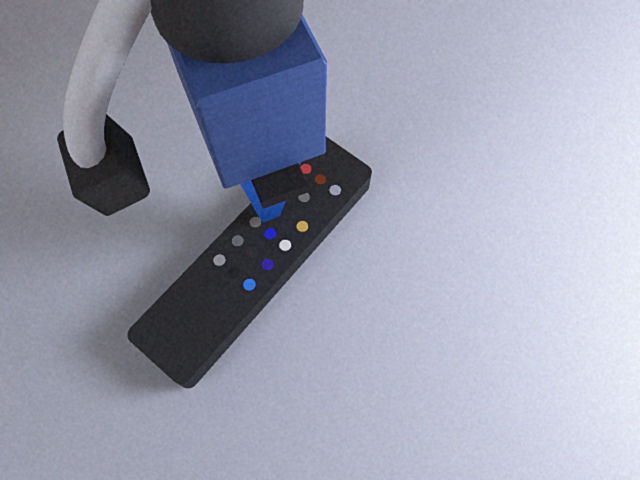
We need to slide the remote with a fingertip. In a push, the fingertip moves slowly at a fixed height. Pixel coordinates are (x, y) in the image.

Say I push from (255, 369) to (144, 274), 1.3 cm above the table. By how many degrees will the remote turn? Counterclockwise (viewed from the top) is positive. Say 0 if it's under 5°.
-37
